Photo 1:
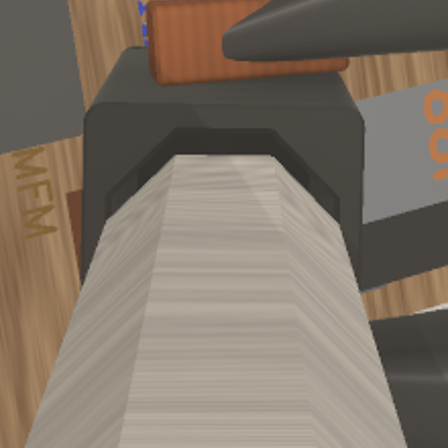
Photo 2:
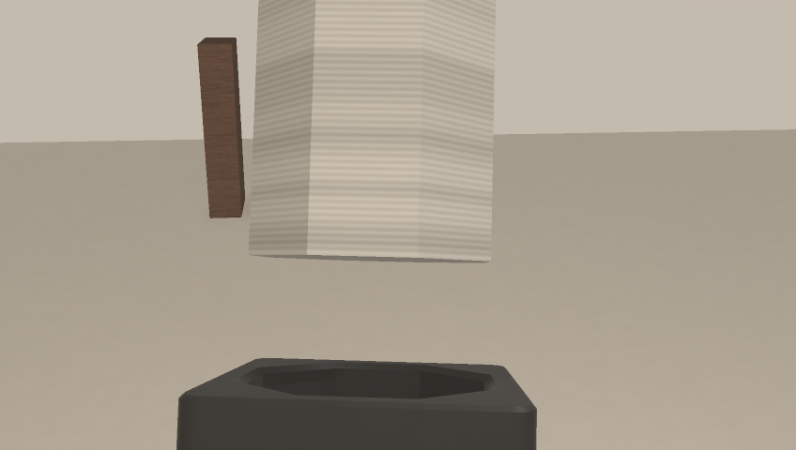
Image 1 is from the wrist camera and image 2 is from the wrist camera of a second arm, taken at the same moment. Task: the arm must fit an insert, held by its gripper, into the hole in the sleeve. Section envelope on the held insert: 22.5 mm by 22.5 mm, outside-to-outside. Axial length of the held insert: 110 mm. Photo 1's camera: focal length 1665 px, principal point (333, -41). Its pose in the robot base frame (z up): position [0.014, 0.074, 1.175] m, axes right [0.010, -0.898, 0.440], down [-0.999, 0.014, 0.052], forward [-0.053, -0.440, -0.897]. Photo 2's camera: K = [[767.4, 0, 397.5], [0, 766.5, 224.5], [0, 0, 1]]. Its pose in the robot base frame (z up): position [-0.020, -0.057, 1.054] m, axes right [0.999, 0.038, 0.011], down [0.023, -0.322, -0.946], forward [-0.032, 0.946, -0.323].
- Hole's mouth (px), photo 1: (222, 244)
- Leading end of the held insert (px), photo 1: (221, 270)
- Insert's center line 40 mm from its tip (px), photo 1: (218, 400)
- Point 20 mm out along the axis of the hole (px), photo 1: (221, 292)
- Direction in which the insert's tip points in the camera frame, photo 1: [-0.06, -0.05, 1.00]
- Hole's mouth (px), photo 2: (369, 377)
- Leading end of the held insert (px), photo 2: (372, 259)
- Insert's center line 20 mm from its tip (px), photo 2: (378, 59)
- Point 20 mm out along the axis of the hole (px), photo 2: (374, 174)
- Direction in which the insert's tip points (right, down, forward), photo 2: [-0.03, 1.00, -0.07]
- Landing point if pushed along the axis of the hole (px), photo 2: (369, 377)
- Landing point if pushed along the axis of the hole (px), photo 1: (222, 244)
